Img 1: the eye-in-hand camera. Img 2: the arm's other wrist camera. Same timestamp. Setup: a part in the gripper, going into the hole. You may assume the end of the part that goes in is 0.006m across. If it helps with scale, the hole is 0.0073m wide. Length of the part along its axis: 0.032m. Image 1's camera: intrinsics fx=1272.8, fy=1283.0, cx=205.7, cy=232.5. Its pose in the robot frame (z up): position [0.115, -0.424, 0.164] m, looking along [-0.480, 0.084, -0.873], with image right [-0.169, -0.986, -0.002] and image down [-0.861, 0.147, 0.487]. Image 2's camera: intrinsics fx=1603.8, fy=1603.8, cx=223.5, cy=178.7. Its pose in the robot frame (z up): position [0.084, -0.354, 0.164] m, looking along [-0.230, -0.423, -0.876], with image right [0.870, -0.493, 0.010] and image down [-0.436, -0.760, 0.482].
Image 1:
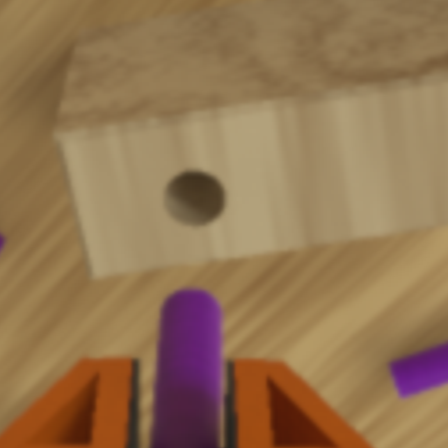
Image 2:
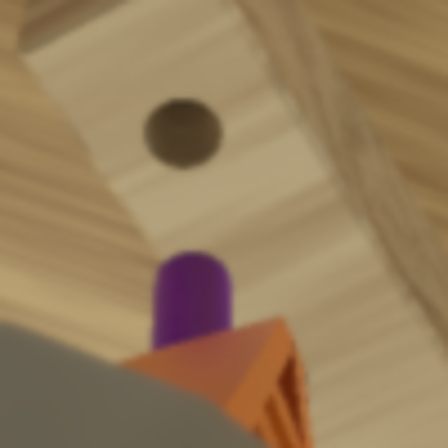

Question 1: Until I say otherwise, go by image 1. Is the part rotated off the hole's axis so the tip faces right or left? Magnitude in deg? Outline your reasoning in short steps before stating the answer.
Tip at (190, 314)
20 mm back along its center line: (185, 445)
If it were straight, that would be at (187, 446)
The difference has a component of 2.7 px left
At about 12.1 px/mm, that's 2.7 / 12.1 = 0.2 mm
Its back end leans asin(0.2 / 20) = 1° that way, so its tip points right
=> 1° right
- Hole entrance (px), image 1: (194, 198)
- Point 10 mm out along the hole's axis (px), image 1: (193, 242)
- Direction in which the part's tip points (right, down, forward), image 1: [0.01, -0.48, 0.88]
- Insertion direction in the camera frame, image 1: [0.00, -0.49, 0.87]
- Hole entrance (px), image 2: (183, 134)
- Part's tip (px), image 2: (192, 284)
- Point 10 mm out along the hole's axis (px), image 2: (181, 187)
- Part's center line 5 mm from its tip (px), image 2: (192, 320)
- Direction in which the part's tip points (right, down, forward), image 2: [-0.01, -0.47, 0.88]
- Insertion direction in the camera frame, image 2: [-0.01, -0.48, 0.88]
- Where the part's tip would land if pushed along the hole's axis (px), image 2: (194, 129)
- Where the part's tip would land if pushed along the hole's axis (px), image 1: (193, 189)
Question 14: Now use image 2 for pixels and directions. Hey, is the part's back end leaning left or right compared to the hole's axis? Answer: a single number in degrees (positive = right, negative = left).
0
